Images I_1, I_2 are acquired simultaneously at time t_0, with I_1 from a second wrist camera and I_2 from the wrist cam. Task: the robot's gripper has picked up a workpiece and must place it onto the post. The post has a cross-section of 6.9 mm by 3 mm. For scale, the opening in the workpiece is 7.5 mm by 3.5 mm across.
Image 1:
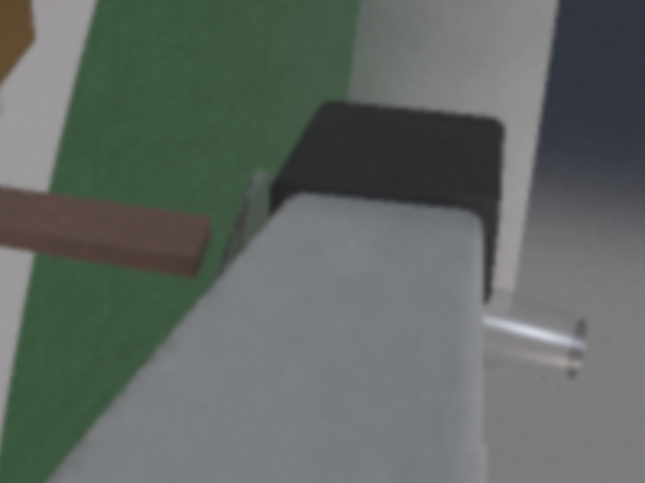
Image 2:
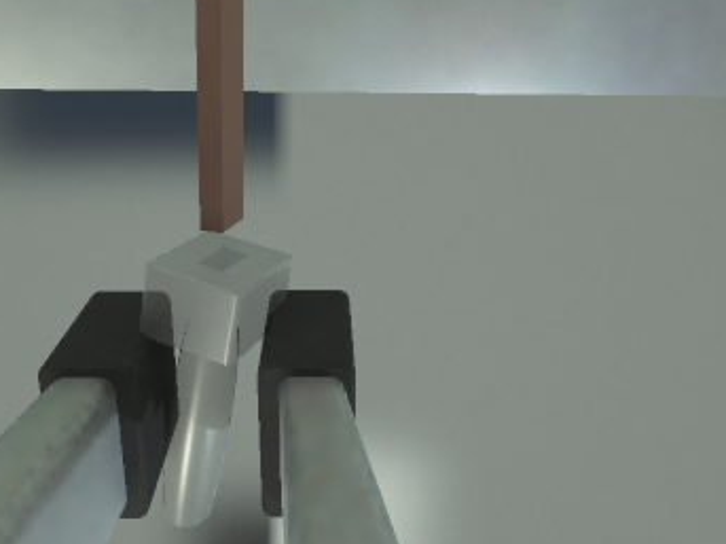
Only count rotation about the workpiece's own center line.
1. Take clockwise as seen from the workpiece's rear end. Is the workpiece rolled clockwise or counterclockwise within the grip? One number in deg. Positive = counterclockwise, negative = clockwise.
20
